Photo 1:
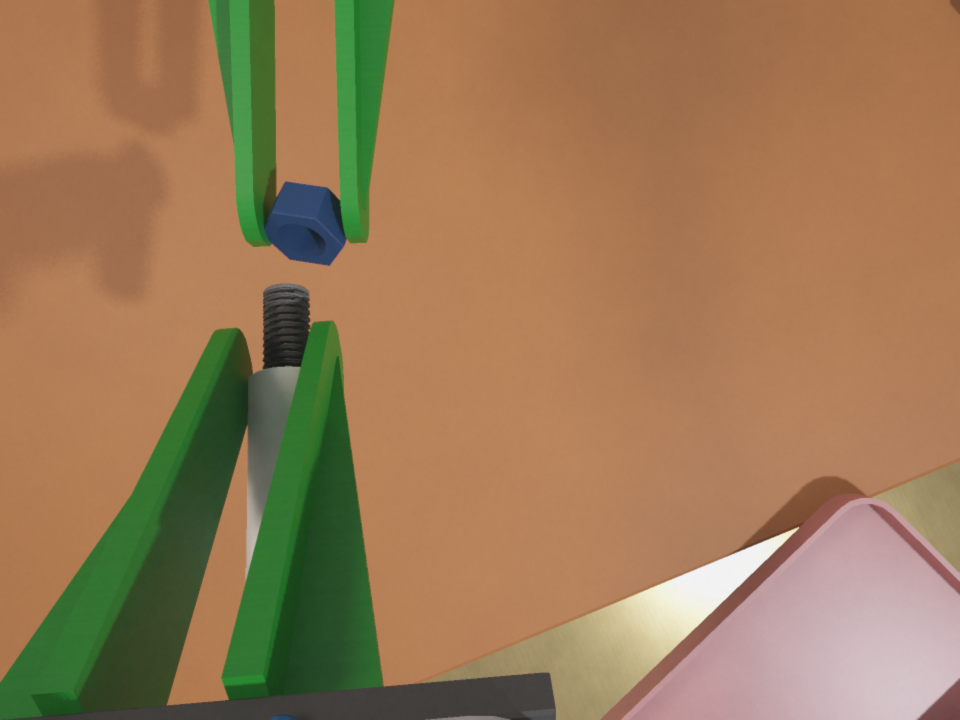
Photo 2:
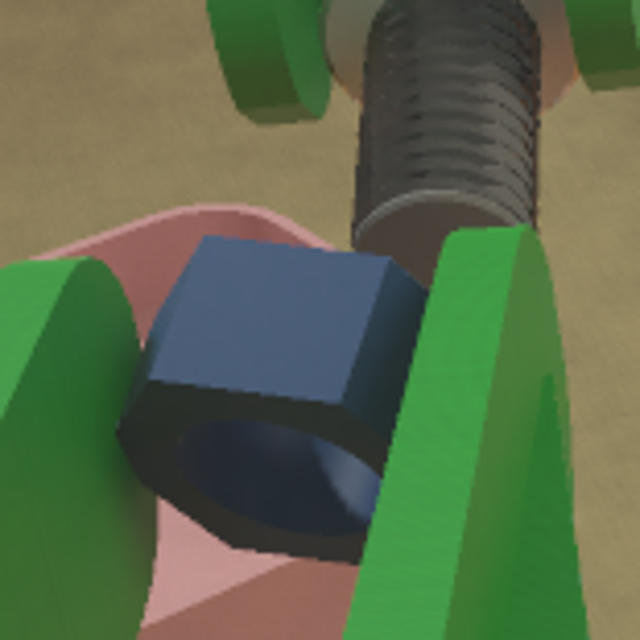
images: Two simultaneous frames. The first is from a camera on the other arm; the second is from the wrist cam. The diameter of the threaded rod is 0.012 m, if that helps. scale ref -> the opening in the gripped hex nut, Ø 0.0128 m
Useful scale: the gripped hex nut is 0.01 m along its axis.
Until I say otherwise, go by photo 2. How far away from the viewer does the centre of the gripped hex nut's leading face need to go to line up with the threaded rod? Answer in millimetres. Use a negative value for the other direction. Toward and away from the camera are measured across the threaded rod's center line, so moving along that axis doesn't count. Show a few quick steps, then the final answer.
Photo 2: leading end at (333, 334), threaded rod at (443, 263)
Photo 1: leading end at (301, 240), threaded rod at (286, 292)
Let g be the gap along the axis, d the offset away from photo 2's camera, and s the offset to the right in photo 2
s ≈ -6.4 mm
In photo 2 it looks 4.6 mm out along the axis: 0.68 g + 0.73 d + 0.02 s = 4.6
In photo 1 it looks 13.0 mm out along the axis: 0.92 g - 0.35 d - 0.17 s = 13.0
Solving: g = 11.4 mm, d = -4.1 mm
=> 4.1

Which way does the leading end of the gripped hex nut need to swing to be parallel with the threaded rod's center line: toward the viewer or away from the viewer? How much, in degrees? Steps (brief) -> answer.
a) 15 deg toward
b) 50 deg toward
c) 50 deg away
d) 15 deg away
Leading end at (333, 334)
10 mm back along its center line: (284, 476)
If it were straight, that would be at (323, 455)
The difference has a component of 31.1 px away from the viewer
At about 11.92 px/mm, that's 31.1 / 11.92 = 2.6 mm
Its back end leans asin(2.6 / 10) = 15° that way, so its leading end points toward the viewer
=> d

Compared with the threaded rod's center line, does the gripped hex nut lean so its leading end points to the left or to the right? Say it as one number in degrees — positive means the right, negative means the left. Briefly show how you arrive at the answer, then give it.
Leading end at (333, 334)
10 mm back along its center line: (284, 476)
If it were straight, that would be at (323, 455)
The difference has a component of 38.6 px to the left
At about 17.72 px/mm, that's 38.6 / 17.72 = 2.2 mm
Its back end leans asin(2.2 / 10) = 13° that way, so its leading end points to the right
=> 13
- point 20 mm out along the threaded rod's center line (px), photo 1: (286, 221)
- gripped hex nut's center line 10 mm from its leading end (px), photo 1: (313, 210)
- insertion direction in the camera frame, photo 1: [0.08, 0.95, -0.31]
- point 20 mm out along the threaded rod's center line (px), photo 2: (432, 492)
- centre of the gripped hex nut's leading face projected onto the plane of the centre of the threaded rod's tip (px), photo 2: (344, 208)
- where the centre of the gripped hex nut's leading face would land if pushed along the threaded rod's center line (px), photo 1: (302, 281)
